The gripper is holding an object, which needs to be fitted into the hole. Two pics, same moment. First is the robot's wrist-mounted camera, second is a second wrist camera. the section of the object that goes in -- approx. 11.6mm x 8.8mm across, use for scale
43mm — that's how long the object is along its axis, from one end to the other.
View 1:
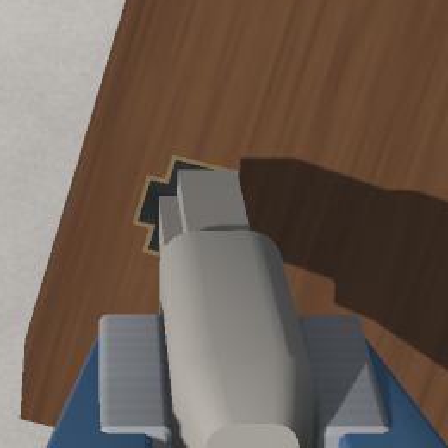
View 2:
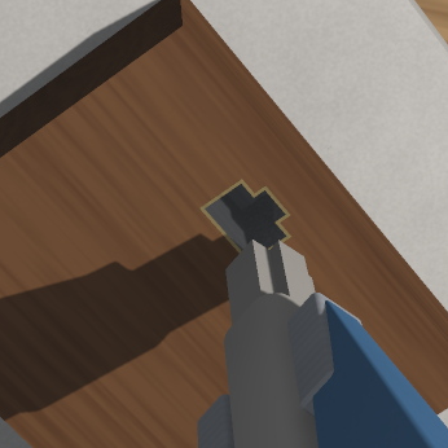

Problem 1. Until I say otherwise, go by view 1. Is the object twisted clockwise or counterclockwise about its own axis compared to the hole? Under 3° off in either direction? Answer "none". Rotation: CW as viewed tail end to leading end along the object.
Counterclockwise
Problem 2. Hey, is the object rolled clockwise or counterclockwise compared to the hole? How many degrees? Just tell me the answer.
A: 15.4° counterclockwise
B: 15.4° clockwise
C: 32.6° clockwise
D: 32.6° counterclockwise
A
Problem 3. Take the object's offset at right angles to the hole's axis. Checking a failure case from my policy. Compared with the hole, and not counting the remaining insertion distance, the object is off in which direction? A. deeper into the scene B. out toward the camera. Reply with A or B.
B
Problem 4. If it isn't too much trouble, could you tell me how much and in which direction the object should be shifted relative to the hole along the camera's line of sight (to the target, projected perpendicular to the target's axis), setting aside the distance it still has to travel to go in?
4.1 mm away from the camera
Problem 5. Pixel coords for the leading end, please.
[206, 214]
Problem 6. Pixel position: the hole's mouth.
[190, 211]
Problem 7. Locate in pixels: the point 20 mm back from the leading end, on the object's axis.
[224, 316]
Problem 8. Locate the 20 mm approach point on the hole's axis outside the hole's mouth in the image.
[204, 306]
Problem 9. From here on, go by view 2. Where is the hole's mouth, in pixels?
[245, 222]
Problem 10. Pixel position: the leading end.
[268, 272]
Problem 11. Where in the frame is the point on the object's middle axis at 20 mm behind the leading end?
[284, 361]
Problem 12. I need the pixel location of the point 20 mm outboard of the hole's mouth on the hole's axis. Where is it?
[258, 300]
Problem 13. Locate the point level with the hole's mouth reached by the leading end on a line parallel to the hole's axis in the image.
[262, 240]
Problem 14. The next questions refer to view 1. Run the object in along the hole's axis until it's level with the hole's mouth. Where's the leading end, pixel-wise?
[200, 179]
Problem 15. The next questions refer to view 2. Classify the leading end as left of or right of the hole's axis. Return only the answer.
Right
